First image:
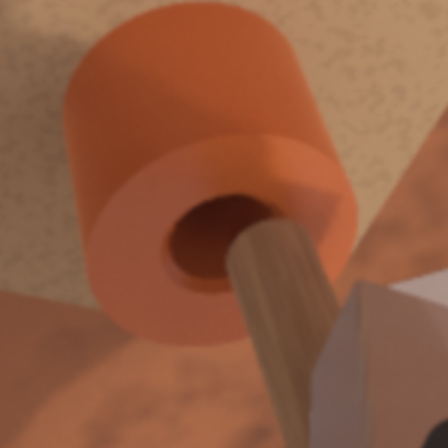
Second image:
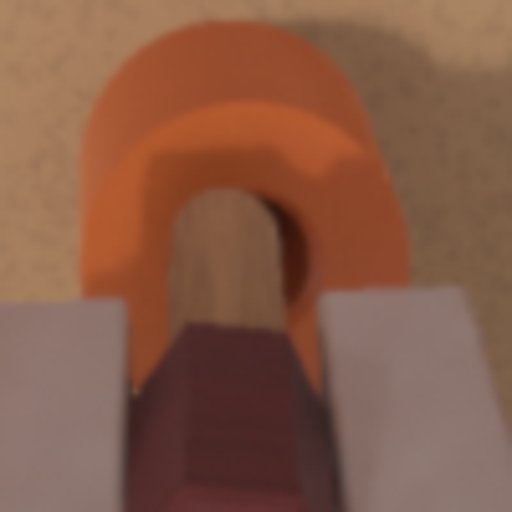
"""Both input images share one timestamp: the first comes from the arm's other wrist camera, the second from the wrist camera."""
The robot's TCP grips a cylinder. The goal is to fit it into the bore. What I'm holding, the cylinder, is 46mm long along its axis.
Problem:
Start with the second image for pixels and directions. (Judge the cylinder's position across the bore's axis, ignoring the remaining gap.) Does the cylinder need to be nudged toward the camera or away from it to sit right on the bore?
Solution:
Away from it
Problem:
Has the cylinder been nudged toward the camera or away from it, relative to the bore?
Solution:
Toward it
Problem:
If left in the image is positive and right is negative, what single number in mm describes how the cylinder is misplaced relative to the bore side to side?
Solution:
+1.2 mm
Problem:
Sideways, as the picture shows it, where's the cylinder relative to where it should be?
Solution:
Too far left
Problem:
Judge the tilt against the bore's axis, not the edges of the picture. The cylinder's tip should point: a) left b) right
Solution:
a
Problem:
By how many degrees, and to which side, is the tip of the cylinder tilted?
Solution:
3° to the right
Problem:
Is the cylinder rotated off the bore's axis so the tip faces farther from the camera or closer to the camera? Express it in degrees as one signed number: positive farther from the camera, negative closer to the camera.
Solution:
1
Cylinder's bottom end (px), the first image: [269, 254]
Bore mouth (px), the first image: [225, 244]
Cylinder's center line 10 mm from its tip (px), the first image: [302, 340]
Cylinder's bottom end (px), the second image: [224, 241]
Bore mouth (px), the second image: [245, 266]
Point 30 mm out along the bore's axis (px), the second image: [284, 474]
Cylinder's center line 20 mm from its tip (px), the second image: [227, 368]
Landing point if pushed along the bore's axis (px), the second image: [222, 227]
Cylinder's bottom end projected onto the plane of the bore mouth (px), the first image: [263, 233]
